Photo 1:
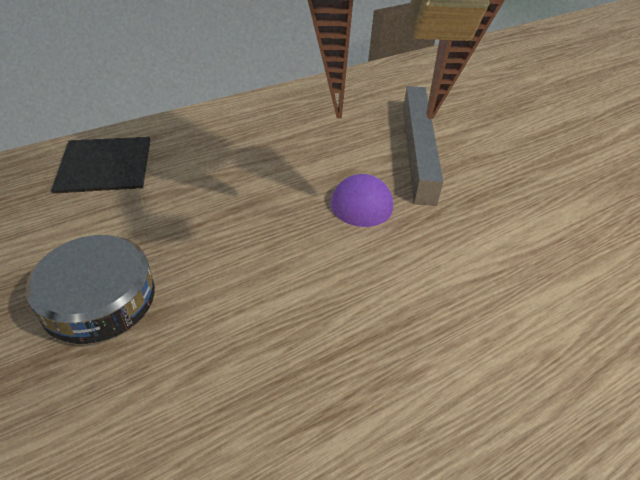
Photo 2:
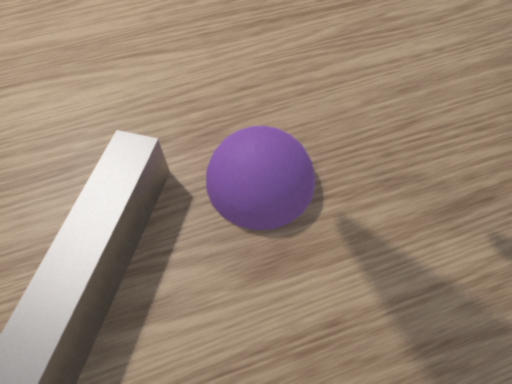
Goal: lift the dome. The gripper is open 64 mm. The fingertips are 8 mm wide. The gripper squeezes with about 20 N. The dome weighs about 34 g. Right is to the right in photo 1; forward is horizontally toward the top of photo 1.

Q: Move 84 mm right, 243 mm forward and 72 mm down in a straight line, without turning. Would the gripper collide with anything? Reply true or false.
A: false
